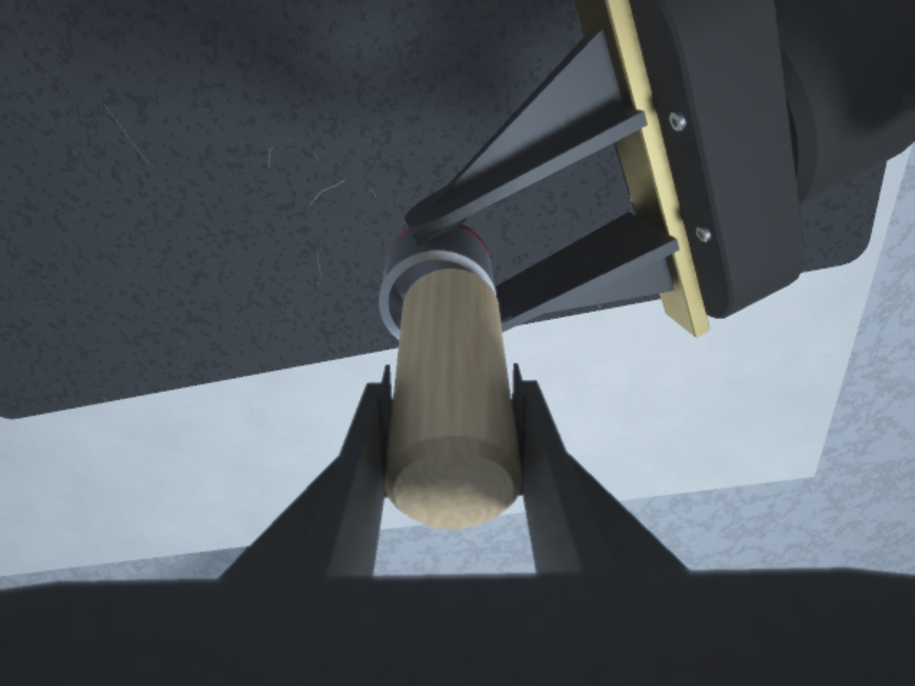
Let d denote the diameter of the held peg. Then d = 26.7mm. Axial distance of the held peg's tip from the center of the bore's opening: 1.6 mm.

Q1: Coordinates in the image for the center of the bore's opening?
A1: [437, 305]
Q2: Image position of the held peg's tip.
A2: [450, 307]
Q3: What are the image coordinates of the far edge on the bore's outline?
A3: [438, 346]
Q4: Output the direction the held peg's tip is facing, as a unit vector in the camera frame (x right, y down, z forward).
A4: [-0.02, -0.59, 0.80]
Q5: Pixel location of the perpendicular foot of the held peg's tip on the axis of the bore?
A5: [437, 307]
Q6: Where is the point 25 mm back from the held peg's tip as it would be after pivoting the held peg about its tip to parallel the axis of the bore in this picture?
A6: [451, 357]
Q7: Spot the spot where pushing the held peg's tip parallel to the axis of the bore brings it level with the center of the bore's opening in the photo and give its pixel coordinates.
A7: [450, 304]
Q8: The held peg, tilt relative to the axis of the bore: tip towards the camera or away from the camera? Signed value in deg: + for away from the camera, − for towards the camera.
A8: -3
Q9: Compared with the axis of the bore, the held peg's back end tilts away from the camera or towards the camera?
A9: away
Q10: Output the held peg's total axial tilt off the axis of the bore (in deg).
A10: 3
